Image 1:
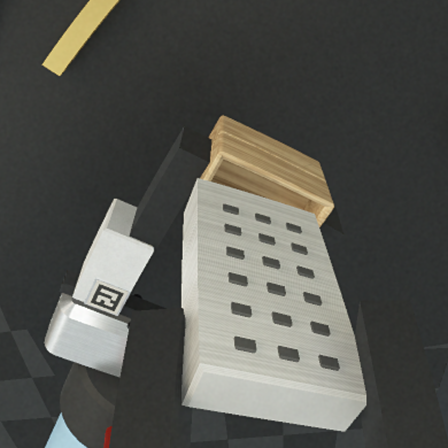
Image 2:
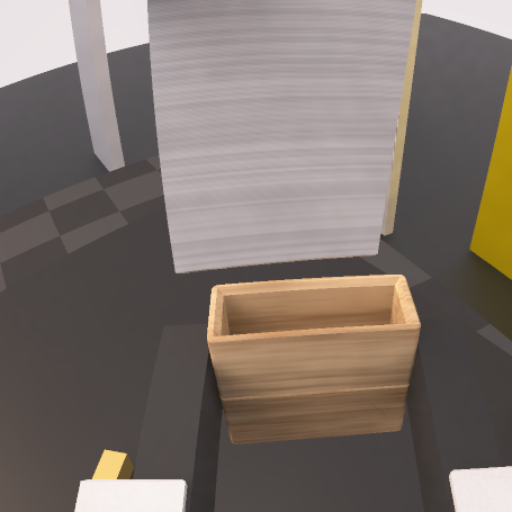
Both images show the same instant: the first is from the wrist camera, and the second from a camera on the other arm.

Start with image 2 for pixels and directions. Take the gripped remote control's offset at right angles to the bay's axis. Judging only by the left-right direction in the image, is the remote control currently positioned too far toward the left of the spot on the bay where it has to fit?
Yes
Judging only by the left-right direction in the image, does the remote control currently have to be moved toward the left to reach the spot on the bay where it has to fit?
No
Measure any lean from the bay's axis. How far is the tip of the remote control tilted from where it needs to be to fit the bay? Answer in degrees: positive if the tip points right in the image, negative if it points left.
-2.7°
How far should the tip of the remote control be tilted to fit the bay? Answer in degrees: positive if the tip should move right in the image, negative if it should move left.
+2.7°
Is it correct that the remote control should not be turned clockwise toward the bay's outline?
No
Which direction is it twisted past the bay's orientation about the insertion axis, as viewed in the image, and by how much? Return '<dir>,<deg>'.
counterclockwise,6.4
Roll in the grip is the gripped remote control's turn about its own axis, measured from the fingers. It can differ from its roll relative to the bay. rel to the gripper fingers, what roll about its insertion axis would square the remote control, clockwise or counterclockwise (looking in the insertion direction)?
counterclockwise
